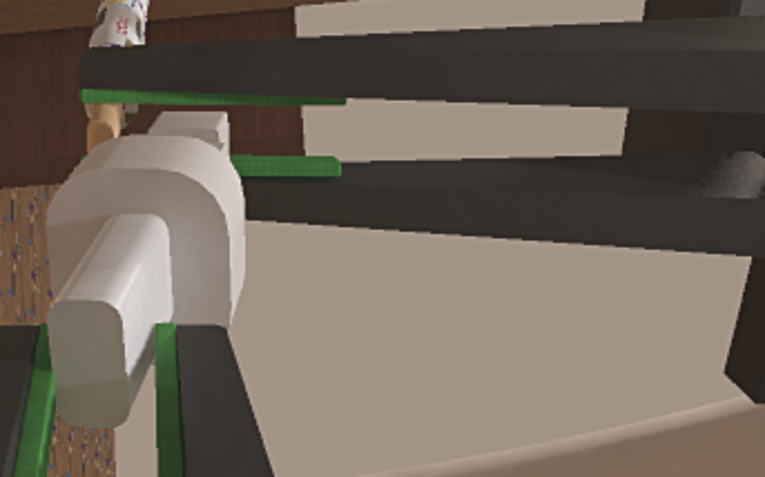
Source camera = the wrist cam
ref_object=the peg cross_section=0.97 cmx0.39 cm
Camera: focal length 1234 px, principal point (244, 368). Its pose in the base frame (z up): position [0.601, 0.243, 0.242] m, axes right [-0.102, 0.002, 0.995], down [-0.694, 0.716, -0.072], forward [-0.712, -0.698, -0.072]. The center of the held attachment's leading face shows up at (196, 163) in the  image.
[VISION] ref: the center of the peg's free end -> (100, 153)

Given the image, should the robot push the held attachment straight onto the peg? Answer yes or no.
No. Swing the held attachment's tail end 10 deg right, pivoting on its leading end. Roll it 3 deg clockwise, as seen from its tail end. Shift the held attachment 14 mm left. Then push it straight on.

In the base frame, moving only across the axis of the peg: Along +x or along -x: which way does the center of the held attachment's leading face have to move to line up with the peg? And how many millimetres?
3 mm +x

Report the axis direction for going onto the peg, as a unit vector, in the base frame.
[-0.31, -0.95, -0.08]

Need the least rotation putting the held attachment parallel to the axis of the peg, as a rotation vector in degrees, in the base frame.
[9, -3, 2]

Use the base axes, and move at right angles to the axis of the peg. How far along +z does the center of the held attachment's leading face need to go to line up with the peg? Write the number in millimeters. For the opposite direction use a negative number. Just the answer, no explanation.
-14

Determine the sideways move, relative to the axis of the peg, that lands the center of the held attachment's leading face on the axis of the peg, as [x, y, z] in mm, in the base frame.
[2.5, 0.4, -14.2]

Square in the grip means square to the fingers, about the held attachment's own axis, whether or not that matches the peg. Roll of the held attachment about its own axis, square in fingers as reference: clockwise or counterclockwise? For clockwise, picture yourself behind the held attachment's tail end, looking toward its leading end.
Counterclockwise

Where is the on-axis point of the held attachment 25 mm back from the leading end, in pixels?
(166, 219)

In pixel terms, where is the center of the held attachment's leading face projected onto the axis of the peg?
(99, 159)

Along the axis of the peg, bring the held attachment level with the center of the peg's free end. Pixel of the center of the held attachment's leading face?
(195, 157)

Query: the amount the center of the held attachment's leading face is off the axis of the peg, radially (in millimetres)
14
